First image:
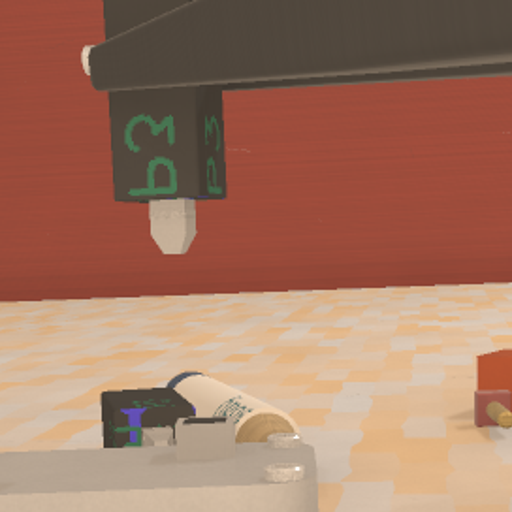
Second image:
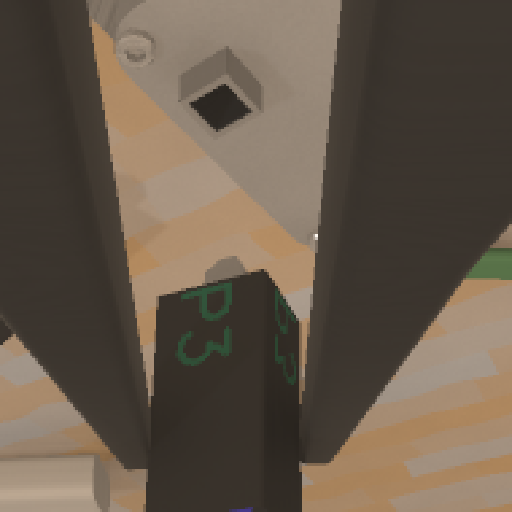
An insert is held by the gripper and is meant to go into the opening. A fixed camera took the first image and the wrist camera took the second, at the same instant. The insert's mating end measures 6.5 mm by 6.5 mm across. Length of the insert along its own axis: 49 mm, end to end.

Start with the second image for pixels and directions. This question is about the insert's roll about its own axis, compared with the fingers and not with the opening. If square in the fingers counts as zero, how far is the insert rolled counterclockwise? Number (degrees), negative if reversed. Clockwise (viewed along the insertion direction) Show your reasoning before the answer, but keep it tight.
Across its leading end, its midline runs from x=223, y=265 to x=239, y=260
Square in the fingers, that would run from x=222, y=262 to x=240, y=263
So it's rolled about 23° counterclockwise
Answer: +23

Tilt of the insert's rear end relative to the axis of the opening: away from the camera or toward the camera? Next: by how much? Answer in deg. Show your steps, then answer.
Leading end at x=231, y=262
30 mm back along its center line: x=227, y=422
If it were straight, that would be at x=229, y=421
The difference has a component of 1.0 px away from the camera
At about 3.31 px/mm, that's 1.0 / 3.31 = 0.3 mm
Its rear end leans asin(0.3 / 30) = 1° that way, so its leading end points toward the camera
Answer: 1° away

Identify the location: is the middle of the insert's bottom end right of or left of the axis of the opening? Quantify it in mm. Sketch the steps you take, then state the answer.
Leading end at x=231, y=262, opening at x=220, y=108
Gap along the axis ≈ 30.6 mm
Pushed straight in, it lands at x=233, y=123
Its miss has a component of 13.2 px right
Scale that way ≈ 5.7 px/mm
Offset = 13.2 / 5.7 = 2.3 mm
Answer: 2.3 mm right

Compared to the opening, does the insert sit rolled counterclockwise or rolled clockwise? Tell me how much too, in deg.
13° clockwise

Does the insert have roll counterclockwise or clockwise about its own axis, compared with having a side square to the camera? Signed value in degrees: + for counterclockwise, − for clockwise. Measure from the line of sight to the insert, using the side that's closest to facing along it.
+25

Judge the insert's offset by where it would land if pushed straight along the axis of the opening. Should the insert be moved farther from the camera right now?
No

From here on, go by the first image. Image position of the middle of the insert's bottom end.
x=174, y=254

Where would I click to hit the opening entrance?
x=205, y=420

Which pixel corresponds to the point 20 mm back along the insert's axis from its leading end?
x=169, y=141

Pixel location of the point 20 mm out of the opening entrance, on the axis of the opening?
x=199, y=311

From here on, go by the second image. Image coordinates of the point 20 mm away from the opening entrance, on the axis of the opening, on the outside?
x=218, y=198

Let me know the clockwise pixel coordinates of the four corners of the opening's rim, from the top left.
x=190, y=104, x=224, y=83, x=250, y=111, x=216, y=131

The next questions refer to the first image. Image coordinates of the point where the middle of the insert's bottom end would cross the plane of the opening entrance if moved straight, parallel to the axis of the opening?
x=183, y=421
